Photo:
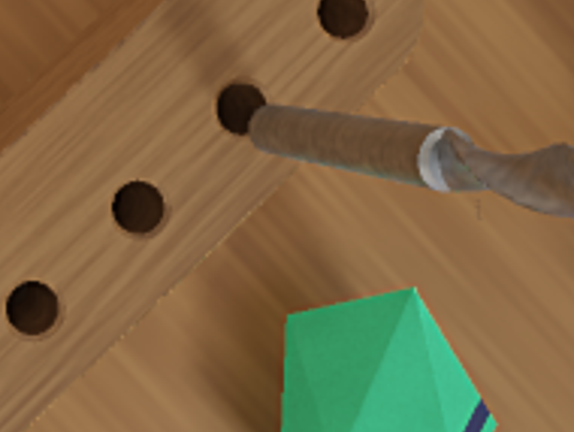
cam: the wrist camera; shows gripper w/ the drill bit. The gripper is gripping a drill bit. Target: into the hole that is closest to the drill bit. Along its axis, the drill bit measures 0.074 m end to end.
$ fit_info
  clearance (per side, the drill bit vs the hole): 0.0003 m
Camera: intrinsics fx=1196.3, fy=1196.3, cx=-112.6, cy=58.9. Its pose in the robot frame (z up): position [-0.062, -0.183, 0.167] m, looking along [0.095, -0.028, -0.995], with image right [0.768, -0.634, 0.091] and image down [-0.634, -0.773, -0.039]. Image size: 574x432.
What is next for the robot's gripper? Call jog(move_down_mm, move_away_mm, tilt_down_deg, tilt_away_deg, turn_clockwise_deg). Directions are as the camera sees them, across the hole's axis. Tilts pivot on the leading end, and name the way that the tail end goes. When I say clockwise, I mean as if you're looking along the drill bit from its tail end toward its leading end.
jog(-2.2, -1.9, -4, -5, 0)

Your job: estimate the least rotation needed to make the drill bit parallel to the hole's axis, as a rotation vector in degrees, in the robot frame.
[-6, -1, 0]

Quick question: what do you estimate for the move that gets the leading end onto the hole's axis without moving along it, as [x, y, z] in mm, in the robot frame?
[0.0, 2.9, 0.0]

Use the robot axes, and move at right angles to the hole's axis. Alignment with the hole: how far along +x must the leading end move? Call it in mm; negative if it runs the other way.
0.0

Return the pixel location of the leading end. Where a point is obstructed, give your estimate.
[269, 128]

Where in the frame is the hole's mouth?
[243, 108]

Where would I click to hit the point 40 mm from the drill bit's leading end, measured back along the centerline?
[504, 169]

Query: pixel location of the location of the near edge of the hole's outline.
[217, 108]

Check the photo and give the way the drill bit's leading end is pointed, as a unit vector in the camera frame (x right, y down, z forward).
[-0.17, -0.03, 0.99]

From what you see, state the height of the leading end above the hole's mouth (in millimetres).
2.9 mm

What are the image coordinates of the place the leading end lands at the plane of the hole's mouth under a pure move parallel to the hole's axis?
[259, 127]

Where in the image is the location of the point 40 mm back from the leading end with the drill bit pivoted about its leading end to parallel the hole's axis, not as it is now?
[469, 137]

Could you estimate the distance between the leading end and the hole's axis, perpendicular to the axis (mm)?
2.9 mm

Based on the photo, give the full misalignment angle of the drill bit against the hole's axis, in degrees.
6°
